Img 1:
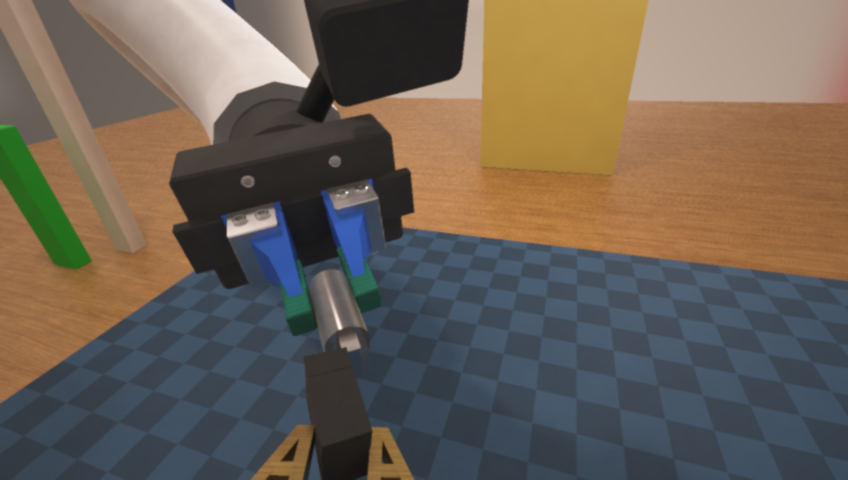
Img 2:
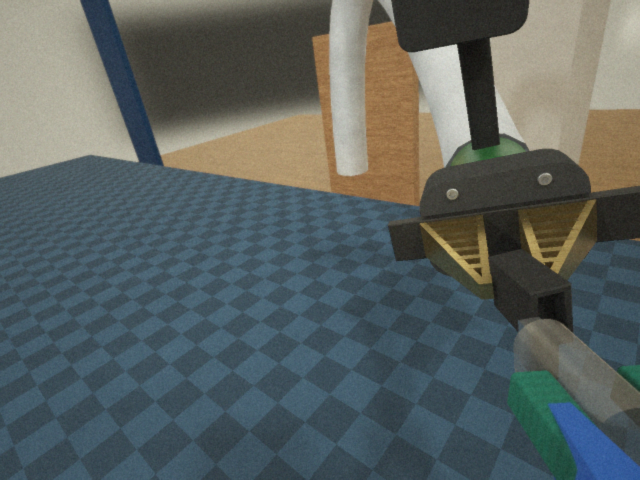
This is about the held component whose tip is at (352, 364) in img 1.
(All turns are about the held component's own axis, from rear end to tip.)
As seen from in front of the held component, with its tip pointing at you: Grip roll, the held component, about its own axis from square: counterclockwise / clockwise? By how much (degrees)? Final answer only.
Clockwise, 8°
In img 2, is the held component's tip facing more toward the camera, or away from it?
Away
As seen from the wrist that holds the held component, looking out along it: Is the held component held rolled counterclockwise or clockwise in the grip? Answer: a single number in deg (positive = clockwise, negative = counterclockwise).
-8
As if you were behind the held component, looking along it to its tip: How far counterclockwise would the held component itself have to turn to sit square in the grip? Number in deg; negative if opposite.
-8
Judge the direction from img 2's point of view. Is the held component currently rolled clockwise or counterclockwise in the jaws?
Counterclockwise
